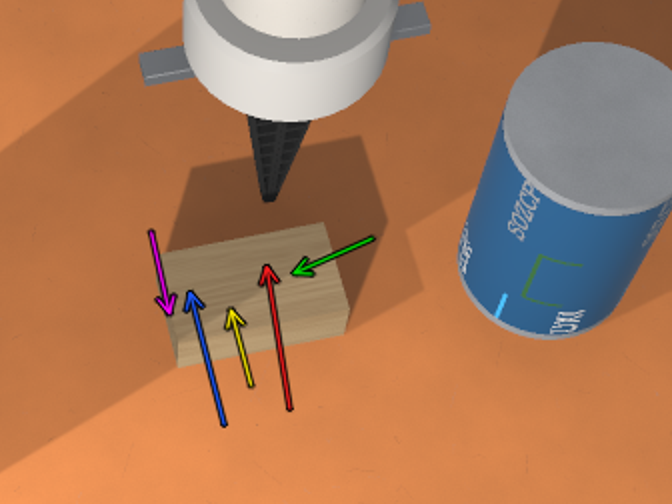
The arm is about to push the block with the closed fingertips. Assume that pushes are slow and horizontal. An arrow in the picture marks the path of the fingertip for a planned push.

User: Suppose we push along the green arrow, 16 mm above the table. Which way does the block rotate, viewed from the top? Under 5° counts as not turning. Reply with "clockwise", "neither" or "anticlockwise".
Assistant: neither
